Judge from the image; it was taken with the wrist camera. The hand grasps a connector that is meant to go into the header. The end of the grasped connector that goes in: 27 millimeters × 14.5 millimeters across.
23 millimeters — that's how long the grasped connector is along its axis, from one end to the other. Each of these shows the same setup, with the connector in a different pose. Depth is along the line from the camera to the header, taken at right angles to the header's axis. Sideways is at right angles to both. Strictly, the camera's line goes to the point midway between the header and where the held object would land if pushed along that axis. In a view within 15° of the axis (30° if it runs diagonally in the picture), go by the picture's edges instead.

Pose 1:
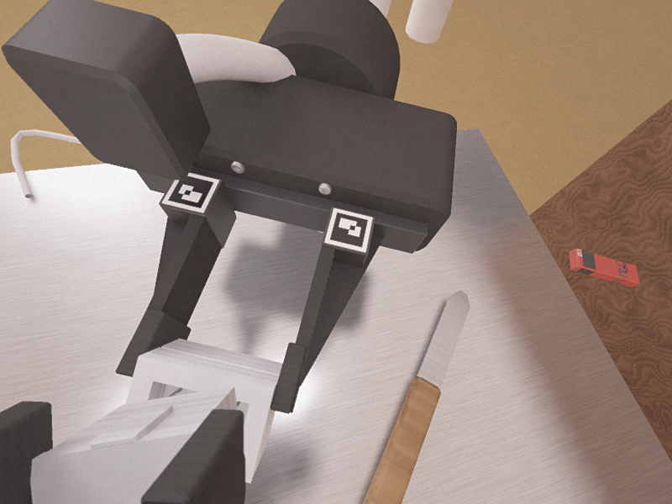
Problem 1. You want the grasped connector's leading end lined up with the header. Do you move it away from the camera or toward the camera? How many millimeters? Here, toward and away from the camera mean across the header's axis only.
Away, 3.9 mm

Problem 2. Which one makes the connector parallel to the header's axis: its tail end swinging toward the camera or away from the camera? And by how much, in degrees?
0°

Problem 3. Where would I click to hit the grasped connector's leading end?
(183, 424)

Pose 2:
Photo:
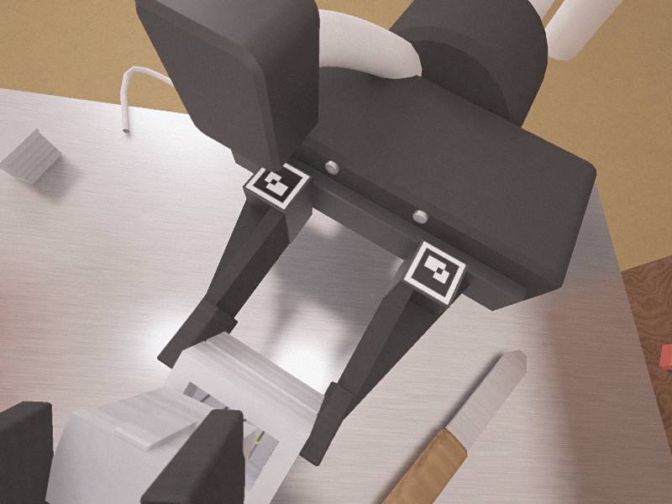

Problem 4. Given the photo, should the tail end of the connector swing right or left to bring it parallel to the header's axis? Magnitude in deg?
Right, 11°

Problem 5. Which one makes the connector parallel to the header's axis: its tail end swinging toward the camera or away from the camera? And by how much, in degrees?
Away, 2°

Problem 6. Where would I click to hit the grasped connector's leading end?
(200, 436)

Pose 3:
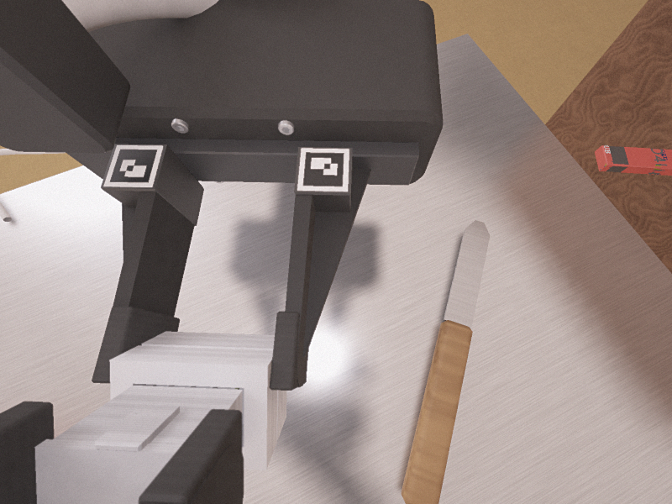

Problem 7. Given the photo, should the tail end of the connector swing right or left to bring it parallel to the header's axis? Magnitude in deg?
0°

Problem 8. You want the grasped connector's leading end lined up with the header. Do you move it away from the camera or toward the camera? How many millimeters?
0.0 mm

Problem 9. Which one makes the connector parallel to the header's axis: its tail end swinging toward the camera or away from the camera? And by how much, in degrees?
0°

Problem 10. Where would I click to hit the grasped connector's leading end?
(188, 415)

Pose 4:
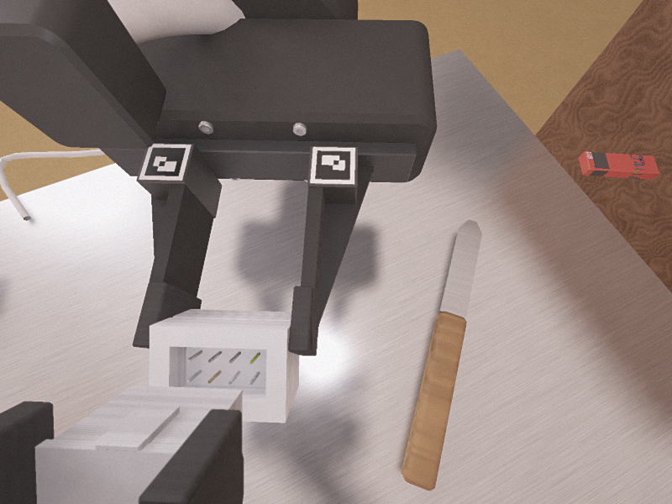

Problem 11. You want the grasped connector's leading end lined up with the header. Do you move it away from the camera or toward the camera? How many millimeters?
Toward, 5.5 mm

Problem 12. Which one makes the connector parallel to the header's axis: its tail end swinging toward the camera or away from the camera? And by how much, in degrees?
Toward, 2°

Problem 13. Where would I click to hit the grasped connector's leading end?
(188, 415)

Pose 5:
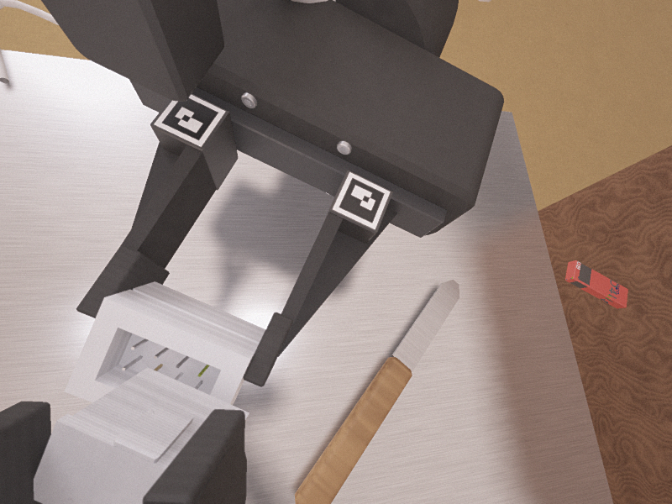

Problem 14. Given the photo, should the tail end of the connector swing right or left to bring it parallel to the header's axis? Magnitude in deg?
Right, 5°

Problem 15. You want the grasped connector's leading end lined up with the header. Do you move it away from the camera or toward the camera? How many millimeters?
Toward, 0.3 mm

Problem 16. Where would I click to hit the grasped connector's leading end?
(188, 415)

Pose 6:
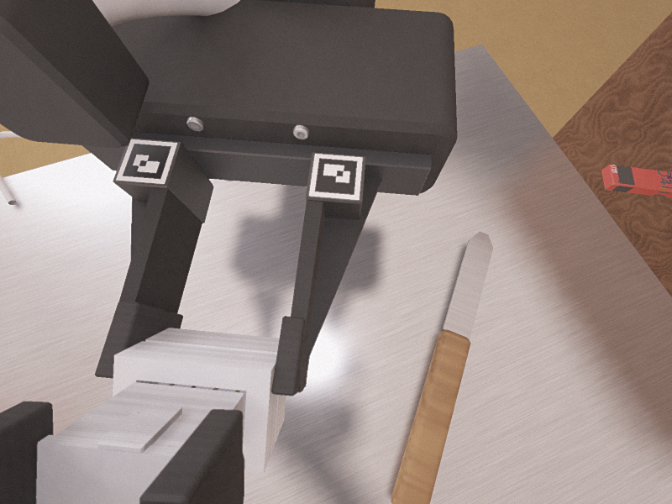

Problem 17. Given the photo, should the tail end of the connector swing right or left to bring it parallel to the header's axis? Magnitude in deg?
0°

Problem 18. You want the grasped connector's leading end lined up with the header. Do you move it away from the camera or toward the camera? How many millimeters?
Away, 0.1 mm

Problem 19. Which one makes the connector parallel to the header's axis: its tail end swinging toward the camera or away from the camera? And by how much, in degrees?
0°

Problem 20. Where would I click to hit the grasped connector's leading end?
(188, 415)

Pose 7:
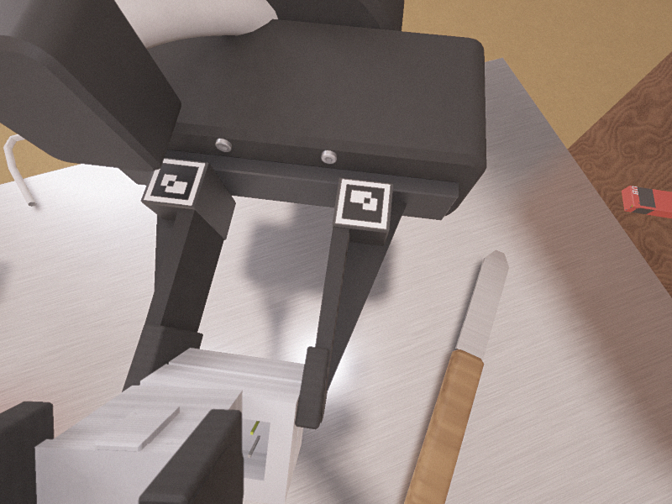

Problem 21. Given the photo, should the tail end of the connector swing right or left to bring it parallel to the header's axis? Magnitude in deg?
Left, 1°

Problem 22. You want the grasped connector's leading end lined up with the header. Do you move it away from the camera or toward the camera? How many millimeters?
Away, 1.9 mm

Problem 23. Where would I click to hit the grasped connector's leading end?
(188, 415)

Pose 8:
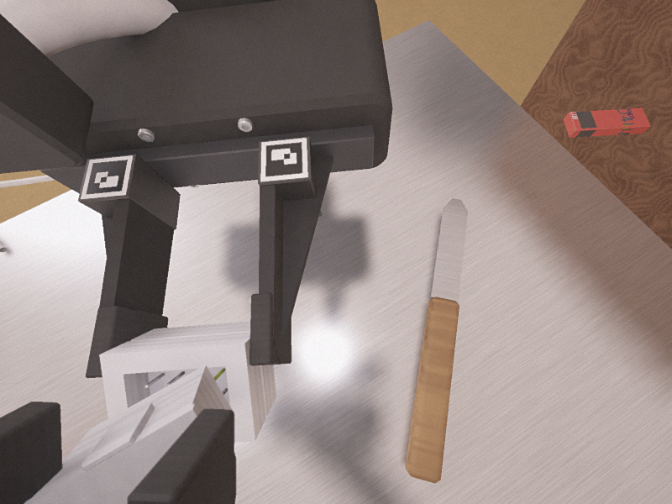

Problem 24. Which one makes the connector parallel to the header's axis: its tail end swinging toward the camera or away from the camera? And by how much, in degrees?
Away, 14°

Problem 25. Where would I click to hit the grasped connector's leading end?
(166, 419)
